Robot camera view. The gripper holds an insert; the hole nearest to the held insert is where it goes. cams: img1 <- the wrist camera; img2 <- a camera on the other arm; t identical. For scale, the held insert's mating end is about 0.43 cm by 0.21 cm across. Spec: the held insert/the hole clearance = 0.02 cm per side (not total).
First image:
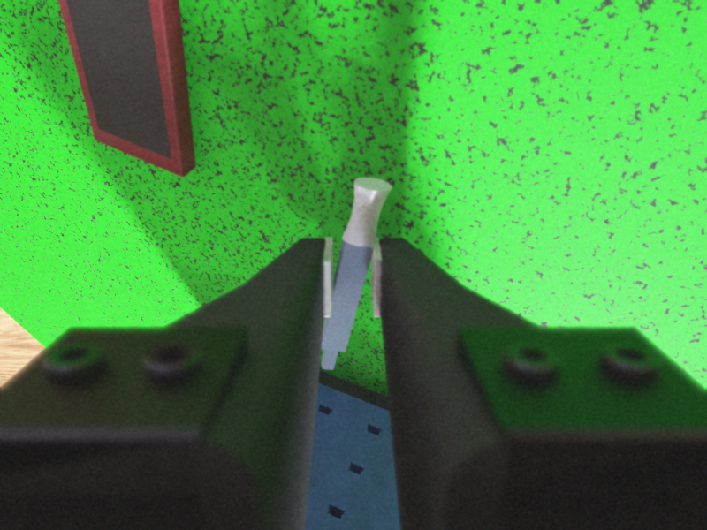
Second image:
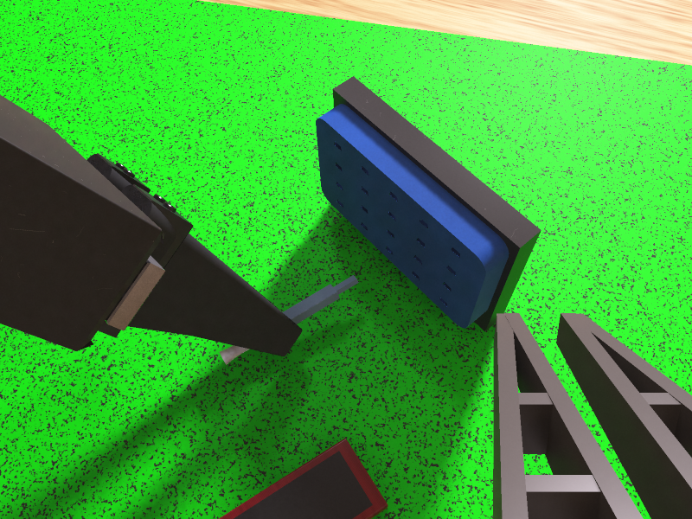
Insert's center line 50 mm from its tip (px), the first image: (358, 243)
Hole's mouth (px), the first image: (324, 409)
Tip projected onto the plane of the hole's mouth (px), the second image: (388, 253)
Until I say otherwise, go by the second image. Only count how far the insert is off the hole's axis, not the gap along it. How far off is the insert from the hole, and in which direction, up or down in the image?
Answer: 0.9 mm down
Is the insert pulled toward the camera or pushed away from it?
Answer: pushed
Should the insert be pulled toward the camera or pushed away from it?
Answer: pulled
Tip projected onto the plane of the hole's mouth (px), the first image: (329, 402)
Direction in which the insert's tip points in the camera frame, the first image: [-0.18, 0.71, 0.68]
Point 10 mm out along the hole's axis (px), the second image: (372, 262)
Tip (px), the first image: (327, 366)
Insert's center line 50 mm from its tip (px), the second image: (257, 337)
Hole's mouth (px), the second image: (389, 250)
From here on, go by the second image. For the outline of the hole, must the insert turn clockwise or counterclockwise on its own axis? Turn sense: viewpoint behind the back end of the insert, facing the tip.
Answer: Clockwise
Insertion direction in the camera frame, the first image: [0.00, 0.72, 0.70]
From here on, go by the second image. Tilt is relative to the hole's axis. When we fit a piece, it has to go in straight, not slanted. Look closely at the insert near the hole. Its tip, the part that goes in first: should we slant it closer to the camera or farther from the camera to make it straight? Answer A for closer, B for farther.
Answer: B
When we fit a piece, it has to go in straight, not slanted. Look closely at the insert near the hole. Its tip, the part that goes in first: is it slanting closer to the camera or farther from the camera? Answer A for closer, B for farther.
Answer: A
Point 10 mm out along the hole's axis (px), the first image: (323, 392)
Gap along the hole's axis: 19.8 mm
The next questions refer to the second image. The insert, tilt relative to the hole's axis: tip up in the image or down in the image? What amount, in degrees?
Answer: Down, 6 deg
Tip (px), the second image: (355, 278)
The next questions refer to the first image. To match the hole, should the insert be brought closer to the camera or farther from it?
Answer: Closer
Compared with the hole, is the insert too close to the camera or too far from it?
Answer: Too far
